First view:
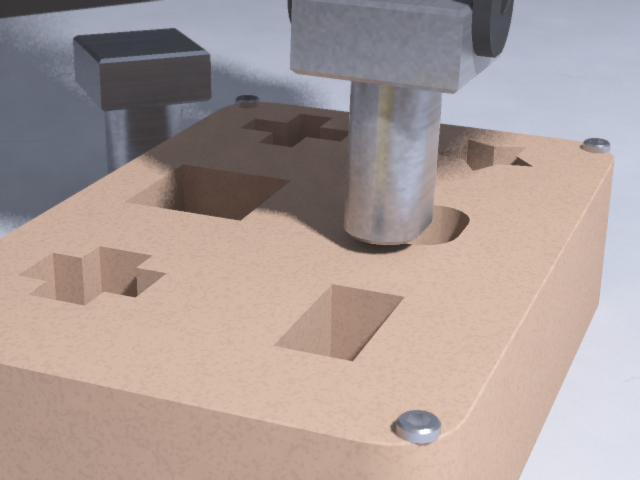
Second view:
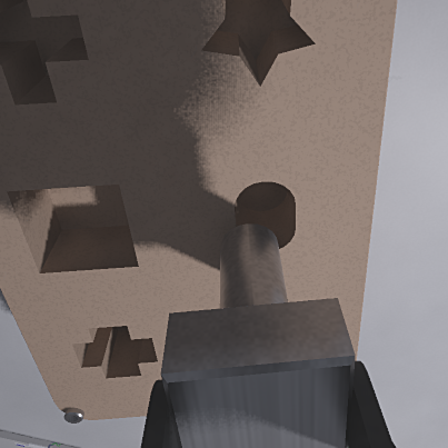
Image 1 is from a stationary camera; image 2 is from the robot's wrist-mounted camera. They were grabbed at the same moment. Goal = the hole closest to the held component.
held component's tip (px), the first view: (388, 227)
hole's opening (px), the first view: (426, 224)
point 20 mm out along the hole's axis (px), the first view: (430, 131)
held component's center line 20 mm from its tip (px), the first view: (394, 130)
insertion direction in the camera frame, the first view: [-0.01, 0.93, 0.38]
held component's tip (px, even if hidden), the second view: (250, 255)
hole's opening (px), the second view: (265, 218)
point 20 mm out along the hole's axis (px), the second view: (272, 272)
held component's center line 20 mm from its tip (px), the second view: (254, 311)
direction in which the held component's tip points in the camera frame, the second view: [-0.07, -0.48, 0.87]
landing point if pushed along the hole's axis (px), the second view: (249, 250)
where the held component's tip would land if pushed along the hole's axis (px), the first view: (388, 238)

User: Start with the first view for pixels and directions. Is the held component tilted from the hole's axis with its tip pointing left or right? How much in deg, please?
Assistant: 1° left

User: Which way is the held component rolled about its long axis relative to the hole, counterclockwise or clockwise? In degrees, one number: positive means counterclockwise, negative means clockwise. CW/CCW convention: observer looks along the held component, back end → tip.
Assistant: 1

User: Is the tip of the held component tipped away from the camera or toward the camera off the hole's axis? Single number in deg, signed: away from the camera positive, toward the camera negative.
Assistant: -2

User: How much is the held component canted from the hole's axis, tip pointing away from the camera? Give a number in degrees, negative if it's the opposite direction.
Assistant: -2

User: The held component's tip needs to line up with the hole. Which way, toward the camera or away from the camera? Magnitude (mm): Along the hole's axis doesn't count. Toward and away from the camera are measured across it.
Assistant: 8.6 mm away

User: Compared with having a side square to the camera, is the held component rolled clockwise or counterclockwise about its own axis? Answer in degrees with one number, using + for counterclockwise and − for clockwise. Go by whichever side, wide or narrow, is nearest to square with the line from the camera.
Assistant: -17
